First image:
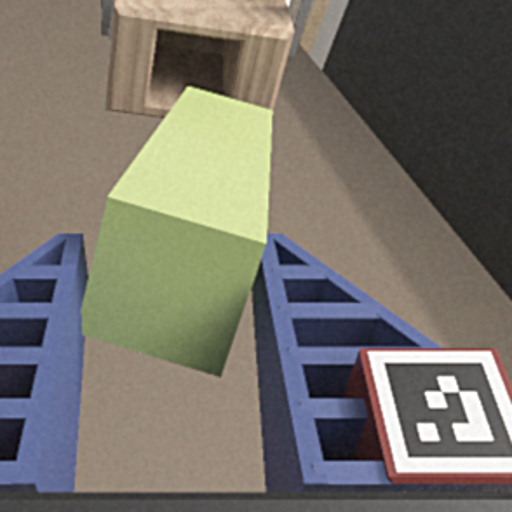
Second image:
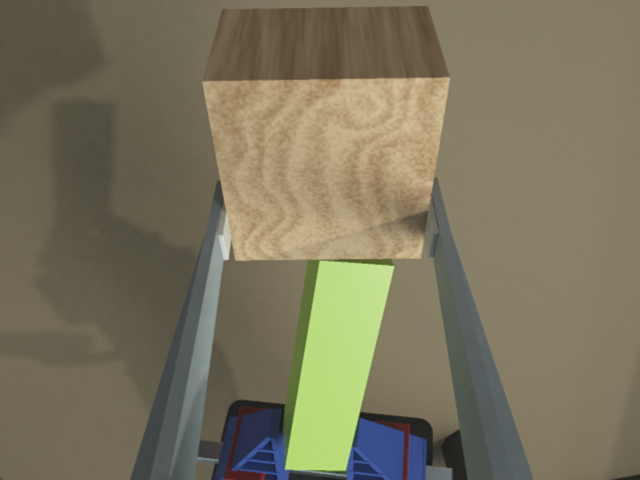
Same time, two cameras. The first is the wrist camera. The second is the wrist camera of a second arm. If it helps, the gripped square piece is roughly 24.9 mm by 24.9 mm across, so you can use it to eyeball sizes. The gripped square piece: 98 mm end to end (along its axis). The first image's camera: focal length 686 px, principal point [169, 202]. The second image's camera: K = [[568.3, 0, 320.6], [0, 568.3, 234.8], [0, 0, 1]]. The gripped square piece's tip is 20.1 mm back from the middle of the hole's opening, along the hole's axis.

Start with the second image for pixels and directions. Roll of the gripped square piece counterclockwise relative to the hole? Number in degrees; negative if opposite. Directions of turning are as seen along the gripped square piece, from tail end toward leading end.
-5

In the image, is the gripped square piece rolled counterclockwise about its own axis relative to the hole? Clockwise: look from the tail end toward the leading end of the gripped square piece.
no

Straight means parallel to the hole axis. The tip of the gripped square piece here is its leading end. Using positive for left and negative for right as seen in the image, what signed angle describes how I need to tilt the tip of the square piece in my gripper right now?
9°

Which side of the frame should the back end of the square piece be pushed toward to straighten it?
Right

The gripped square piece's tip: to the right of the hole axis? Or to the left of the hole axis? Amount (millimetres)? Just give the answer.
right, 8.9 mm

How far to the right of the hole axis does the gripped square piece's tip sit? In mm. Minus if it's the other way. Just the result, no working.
8.9

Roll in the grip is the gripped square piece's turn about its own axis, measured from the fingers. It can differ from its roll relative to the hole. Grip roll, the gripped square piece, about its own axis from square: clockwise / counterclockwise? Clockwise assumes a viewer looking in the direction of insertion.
clockwise

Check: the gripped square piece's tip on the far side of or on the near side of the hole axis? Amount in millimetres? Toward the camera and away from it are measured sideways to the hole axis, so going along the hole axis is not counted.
far side, 9.2 mm

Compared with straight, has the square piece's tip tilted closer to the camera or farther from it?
Farther from the camera.

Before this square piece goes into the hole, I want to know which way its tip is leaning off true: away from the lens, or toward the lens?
Away from the lens
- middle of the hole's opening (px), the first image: [192, 74]
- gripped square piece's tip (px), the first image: [218, 139]
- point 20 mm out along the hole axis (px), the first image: [191, 108]
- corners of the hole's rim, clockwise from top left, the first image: [156, 30], [241, 42], [225, 115], [146, 104]
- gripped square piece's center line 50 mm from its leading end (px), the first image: [199, 193]
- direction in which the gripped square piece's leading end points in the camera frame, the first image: [0.15, -0.33, 0.93]
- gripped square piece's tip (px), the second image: [351, 244]
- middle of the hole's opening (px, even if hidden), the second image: [324, 221]
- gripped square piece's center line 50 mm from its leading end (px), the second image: [329, 357]
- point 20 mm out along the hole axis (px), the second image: [325, 264]
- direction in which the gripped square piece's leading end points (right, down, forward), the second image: [0.14, -0.88, -0.46]
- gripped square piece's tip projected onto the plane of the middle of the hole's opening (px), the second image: [353, 201]
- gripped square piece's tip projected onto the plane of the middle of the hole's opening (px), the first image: [216, 104]
